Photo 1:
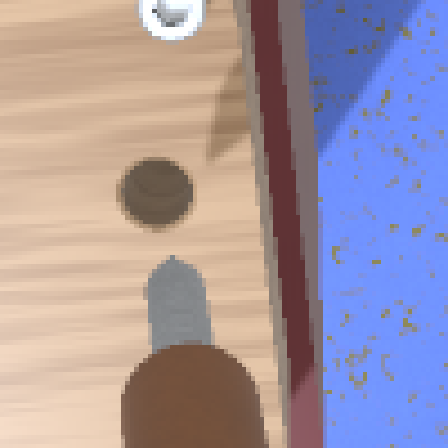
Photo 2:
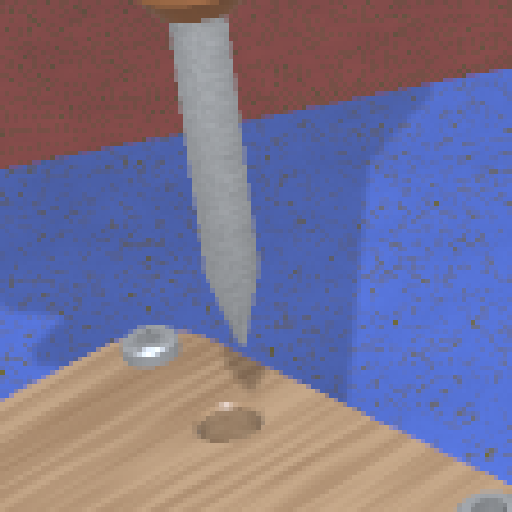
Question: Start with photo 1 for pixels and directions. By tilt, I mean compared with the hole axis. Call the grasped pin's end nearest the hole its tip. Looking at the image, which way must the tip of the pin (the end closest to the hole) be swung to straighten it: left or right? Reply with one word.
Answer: right
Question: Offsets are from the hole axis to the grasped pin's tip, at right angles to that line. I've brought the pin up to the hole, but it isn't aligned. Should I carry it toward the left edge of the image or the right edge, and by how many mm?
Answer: The left edge, 2.0 mm
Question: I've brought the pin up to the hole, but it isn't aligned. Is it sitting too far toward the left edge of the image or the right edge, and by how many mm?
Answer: The right edge, 2.0 mm
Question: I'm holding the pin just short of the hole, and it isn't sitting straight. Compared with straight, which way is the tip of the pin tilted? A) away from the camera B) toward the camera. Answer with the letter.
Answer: A
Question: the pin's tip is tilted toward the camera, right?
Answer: no
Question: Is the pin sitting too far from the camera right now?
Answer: Yes
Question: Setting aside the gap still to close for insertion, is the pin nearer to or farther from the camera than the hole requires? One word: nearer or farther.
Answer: farther
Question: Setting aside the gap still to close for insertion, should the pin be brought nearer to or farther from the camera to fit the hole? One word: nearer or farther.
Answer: nearer
